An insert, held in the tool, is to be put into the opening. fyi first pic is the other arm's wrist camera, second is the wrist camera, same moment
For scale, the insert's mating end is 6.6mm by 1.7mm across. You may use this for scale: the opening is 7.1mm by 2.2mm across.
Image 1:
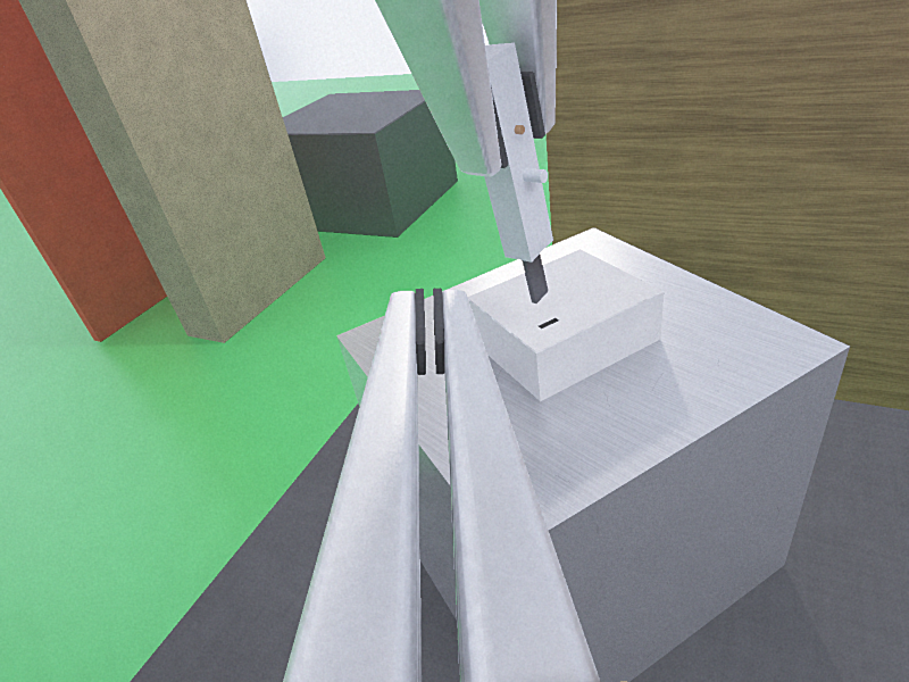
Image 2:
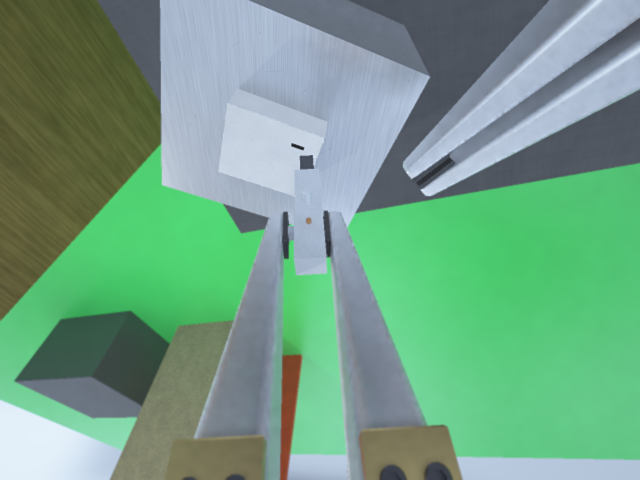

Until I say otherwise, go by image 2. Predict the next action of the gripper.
Tilt the insert's back end 8° left, pivoting on its tip. Twist it 21° clockwise, as seen from its back end. Shift the insert 5.6 mm left and 3.8 mm to the far side. Then guide it straight in.
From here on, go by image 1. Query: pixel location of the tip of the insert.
x=540, y=297
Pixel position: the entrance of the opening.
x=548, y=323
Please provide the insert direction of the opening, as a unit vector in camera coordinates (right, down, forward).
[0.15, 0.80, 0.58]
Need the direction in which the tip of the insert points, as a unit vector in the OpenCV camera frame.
[0.27, 0.74, 0.61]
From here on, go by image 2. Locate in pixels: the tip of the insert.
x=306, y=156
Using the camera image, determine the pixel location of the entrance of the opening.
x=297, y=146
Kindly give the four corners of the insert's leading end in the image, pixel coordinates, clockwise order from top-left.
x=299, y=155, x=313, y=154, x=313, y=157, x=299, y=158
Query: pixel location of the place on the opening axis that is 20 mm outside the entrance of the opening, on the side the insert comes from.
x=292, y=166
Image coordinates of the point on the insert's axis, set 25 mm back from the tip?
x=307, y=188
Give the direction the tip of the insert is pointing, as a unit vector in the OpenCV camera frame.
[-0.05, -0.73, 0.68]
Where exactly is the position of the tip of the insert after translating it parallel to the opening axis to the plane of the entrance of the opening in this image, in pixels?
x=309, y=143
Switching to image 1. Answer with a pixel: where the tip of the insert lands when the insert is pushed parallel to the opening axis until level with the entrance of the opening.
x=543, y=335
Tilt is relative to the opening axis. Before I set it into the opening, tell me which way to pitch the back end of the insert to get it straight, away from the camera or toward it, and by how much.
Away from the camera by 4°
